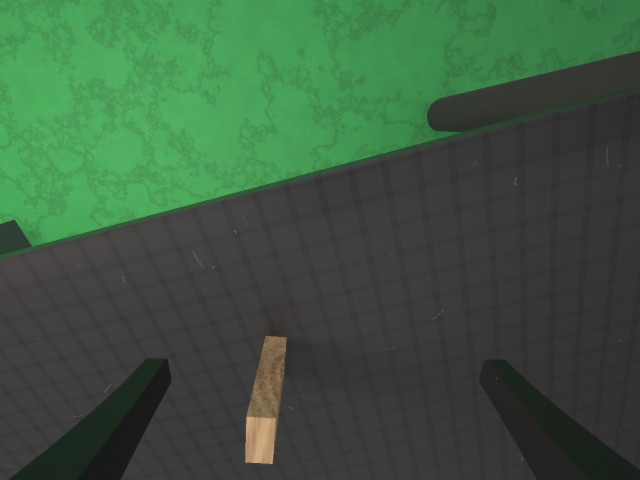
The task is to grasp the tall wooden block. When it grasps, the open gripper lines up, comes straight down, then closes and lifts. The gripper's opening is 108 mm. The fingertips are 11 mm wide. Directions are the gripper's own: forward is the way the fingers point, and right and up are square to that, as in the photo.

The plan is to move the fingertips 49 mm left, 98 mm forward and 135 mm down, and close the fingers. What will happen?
It's held firmly, and lifts cleanly.
